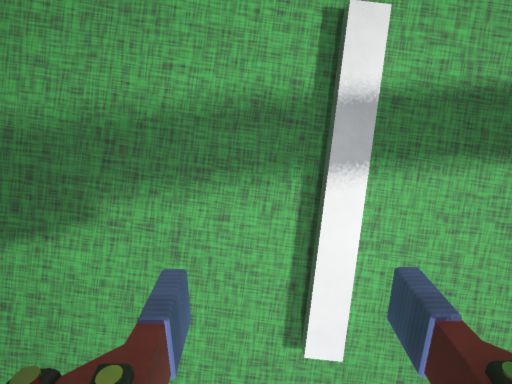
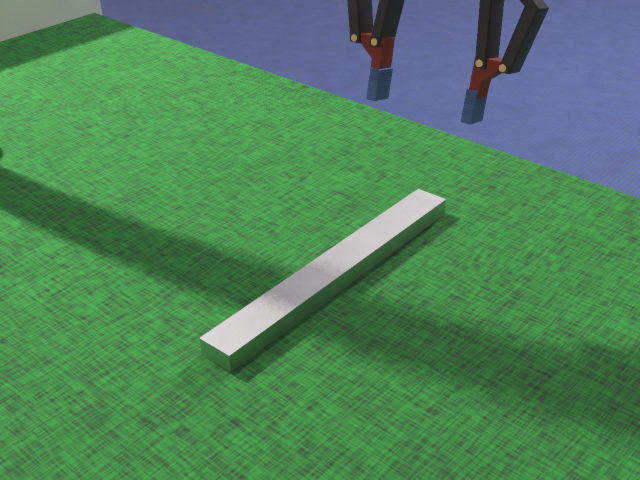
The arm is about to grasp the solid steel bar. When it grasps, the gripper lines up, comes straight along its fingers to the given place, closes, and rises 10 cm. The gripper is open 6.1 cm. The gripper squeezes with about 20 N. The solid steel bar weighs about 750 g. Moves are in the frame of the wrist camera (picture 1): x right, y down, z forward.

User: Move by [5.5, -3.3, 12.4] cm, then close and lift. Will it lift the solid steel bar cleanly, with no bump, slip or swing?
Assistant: Yes.

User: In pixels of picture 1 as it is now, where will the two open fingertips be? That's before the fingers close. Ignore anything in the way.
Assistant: [306, 189] and [393, 188]

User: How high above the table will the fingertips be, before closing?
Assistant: 1.2 cm

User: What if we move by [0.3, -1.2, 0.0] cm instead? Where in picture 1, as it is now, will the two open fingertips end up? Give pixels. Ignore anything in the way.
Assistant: [199, 257] and [400, 255]

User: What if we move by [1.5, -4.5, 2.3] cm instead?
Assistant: [241, 157] and [403, 156]

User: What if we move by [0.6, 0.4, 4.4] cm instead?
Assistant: [223, 271] and [361, 270]

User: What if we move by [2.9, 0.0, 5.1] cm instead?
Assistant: [273, 259] and [404, 258]
